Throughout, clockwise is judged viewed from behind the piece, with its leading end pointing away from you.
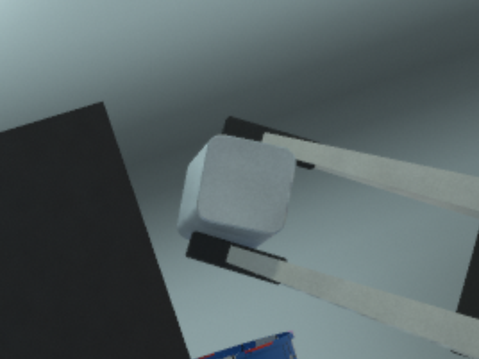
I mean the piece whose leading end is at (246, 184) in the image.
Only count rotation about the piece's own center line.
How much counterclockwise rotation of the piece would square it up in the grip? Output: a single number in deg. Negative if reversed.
5

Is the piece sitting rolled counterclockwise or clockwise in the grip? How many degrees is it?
Clockwise, 5°

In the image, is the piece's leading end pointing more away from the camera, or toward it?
Toward
